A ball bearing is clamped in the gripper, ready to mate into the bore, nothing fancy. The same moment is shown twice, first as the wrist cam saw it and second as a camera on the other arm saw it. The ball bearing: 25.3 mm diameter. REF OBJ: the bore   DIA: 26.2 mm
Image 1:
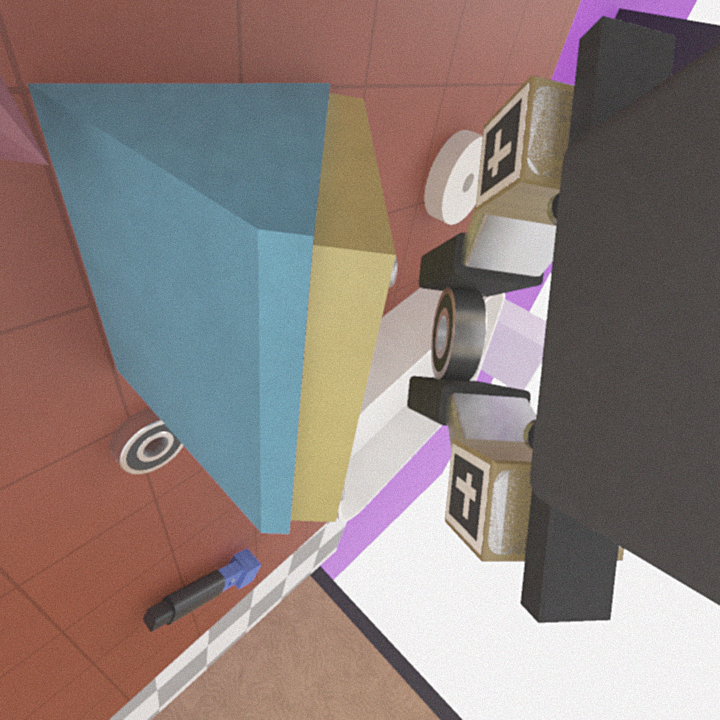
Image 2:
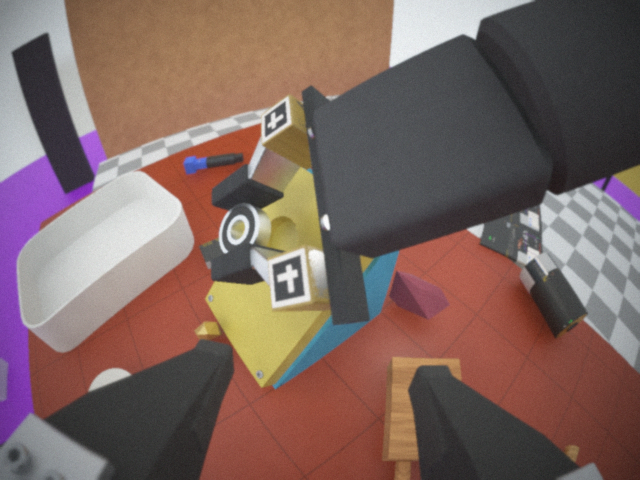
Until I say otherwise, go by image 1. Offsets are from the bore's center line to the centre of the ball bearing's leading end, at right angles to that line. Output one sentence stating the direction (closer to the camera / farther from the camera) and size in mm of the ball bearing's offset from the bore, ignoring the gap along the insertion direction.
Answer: The ball bearing is 4.0 mm closer to the camera.

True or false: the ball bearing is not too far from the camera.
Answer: True

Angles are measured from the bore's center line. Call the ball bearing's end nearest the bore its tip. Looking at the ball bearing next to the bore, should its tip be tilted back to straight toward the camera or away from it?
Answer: Its tip should be tilted back toward the camera.

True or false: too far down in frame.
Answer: False

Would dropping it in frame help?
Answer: Yes
